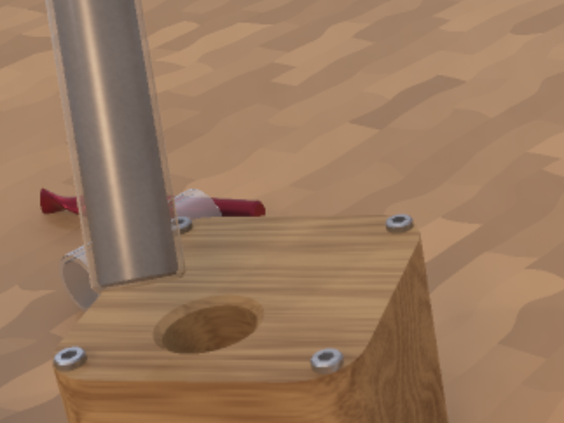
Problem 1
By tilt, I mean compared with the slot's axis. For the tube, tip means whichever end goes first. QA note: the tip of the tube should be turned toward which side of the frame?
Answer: Right

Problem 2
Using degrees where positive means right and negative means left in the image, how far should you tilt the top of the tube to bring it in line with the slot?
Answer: -4°

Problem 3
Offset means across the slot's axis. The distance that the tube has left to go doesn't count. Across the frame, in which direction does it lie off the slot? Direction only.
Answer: left

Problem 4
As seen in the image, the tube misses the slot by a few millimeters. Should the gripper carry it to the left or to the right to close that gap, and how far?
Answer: To the right, 10.3 mm

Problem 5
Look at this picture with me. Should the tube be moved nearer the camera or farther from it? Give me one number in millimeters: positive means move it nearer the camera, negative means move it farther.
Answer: -2.9 mm

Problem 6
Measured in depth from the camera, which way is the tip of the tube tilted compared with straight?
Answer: Toward the camera

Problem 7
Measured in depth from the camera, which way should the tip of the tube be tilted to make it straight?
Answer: Away from the camera

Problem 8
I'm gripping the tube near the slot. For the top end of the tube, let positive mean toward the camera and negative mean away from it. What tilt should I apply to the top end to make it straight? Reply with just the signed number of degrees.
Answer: 29
